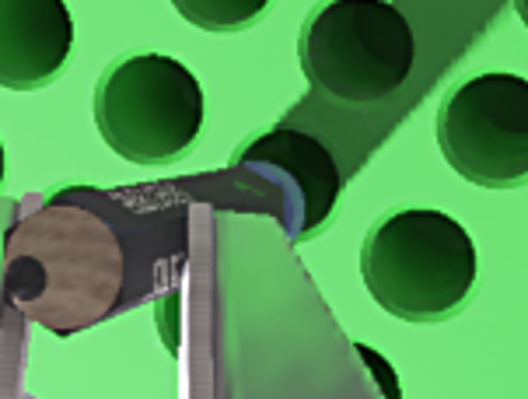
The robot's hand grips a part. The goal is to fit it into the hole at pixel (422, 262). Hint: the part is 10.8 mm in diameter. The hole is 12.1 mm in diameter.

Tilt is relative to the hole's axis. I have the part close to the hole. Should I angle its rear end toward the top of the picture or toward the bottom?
Bottom

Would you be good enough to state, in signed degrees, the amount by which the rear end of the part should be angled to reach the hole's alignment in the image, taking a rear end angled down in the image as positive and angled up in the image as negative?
+7°

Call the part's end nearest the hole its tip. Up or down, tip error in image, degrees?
Down 7°

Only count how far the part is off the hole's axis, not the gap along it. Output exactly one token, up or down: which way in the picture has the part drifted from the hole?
up

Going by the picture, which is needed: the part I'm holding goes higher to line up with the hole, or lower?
lower

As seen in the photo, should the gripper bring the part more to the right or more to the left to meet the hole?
It should bring it more to the right.

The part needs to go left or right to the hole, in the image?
Right

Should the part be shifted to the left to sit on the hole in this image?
No
